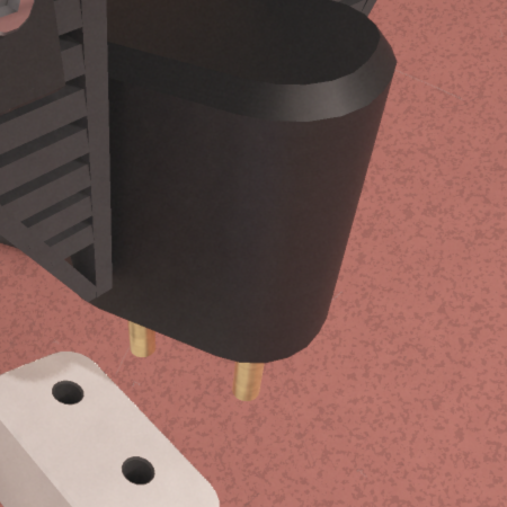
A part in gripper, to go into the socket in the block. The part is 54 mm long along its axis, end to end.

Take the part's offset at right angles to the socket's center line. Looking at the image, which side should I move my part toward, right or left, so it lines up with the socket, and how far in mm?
Left, 10.6 mm
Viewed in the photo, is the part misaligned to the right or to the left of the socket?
Right
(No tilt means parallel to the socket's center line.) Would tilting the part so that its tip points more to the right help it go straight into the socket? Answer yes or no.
no
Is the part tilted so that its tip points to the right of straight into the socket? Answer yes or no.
yes
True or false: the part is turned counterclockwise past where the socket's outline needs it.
True
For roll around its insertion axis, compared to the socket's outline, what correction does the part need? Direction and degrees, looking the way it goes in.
Clockwise 19.4°
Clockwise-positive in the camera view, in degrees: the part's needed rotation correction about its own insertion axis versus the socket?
19.4°
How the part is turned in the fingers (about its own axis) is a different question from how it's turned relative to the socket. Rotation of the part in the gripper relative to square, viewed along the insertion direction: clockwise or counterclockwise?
Counterclockwise
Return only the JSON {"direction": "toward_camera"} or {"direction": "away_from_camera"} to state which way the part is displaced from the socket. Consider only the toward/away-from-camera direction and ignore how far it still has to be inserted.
{"direction": "away_from_camera"}
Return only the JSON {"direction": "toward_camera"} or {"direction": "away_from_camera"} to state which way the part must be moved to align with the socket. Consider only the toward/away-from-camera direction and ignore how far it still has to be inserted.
{"direction": "toward_camera"}
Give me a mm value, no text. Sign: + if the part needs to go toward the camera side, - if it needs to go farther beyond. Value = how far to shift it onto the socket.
9.0
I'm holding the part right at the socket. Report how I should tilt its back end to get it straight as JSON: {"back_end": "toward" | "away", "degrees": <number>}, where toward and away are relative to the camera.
{"back_end": "away", "degrees": 9.9}
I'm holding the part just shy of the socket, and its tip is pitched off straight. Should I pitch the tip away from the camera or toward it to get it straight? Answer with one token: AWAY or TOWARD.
TOWARD
